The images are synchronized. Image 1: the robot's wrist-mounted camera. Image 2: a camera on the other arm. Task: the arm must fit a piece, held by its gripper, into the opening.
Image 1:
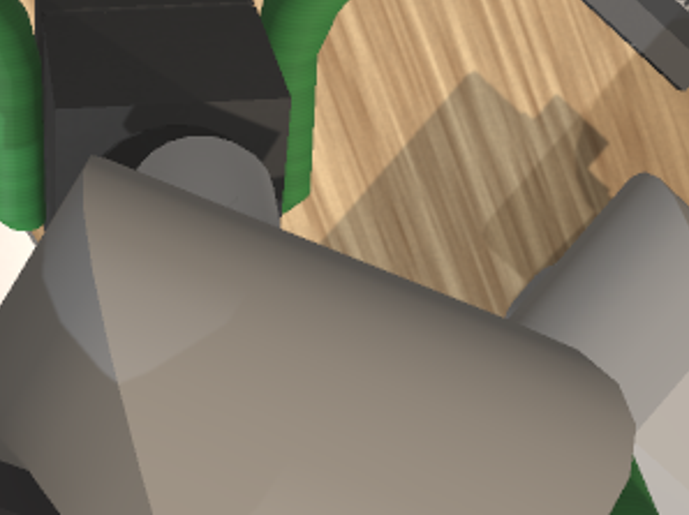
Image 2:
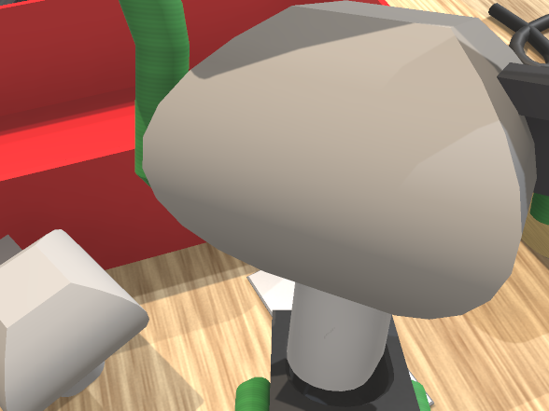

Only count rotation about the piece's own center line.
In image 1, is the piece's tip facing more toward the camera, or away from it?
away

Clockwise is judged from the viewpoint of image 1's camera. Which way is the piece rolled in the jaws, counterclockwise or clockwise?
clockwise
